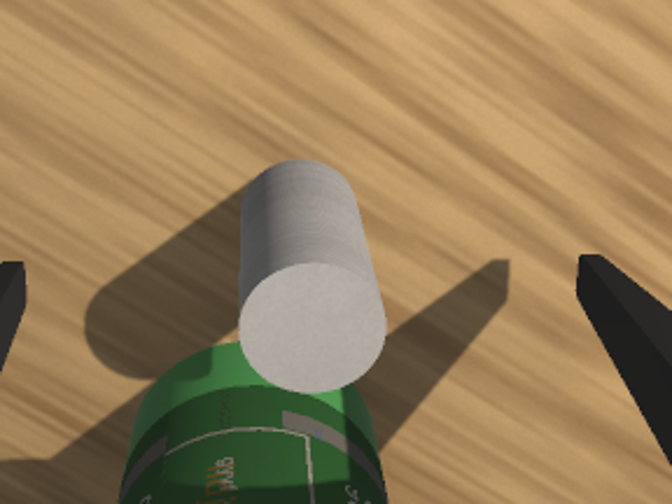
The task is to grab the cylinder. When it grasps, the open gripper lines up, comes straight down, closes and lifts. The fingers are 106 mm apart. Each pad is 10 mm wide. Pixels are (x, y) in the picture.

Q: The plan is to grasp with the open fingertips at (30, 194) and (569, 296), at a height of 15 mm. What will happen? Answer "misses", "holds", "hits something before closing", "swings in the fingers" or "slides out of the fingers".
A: holds
